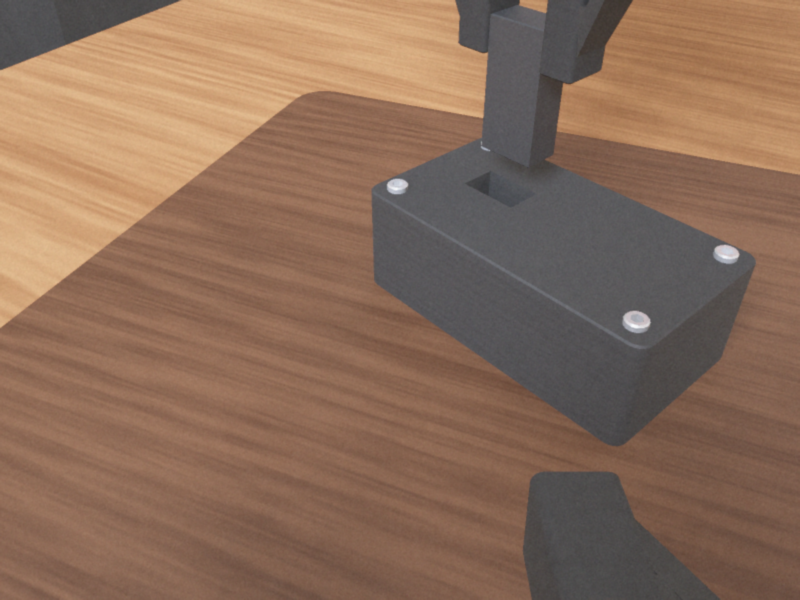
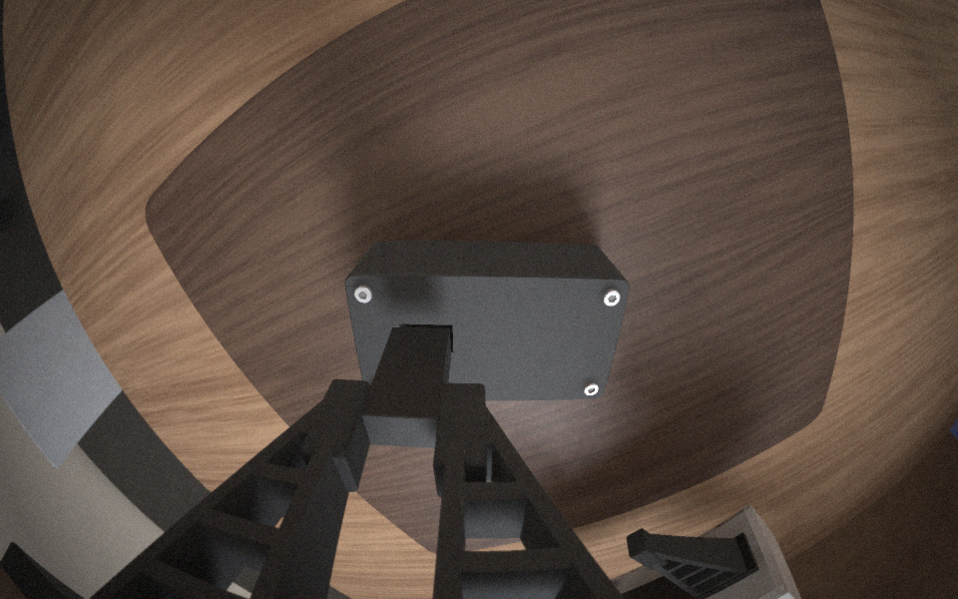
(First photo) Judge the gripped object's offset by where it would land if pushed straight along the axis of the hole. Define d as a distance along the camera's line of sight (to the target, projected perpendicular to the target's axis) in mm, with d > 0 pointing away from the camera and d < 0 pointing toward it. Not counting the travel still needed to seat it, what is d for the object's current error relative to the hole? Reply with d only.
3.4
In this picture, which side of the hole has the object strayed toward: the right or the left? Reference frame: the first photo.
It has strayed toward the right.
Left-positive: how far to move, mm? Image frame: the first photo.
3.0 mm
